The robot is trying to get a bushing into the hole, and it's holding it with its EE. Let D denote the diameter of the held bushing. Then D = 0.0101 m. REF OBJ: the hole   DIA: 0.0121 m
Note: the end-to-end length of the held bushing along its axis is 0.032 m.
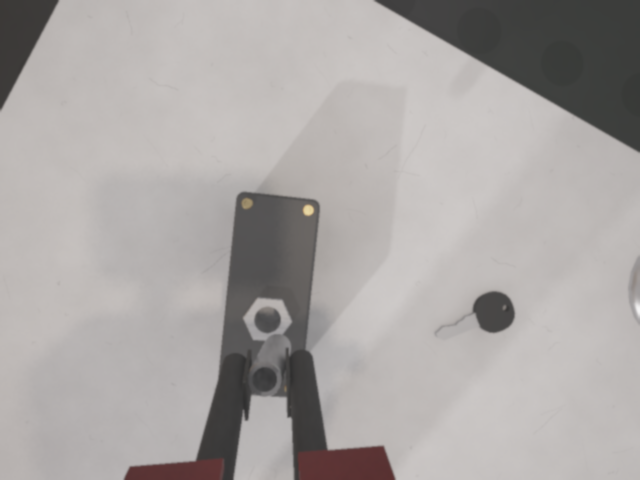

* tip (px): (277, 347)
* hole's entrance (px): (267, 319)
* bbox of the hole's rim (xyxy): [254, 306, 281, 333]
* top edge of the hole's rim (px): (267, 306)
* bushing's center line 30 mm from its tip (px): (265, 377)
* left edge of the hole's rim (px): (254, 320)
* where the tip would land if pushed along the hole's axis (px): (279, 327)
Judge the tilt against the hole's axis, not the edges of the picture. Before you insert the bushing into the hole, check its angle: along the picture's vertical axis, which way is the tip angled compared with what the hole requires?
Down
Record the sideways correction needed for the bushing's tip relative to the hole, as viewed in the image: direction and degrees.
Left, 4.2°
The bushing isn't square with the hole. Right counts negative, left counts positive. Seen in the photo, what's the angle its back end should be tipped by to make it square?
-4.2°
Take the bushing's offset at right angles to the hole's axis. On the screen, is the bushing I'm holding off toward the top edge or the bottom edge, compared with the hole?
bottom
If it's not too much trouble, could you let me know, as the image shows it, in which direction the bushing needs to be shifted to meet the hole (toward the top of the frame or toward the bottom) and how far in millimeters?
Toward the top of the frame, 3.6 mm
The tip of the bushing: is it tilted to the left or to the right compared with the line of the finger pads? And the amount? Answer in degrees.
right, 5.7°
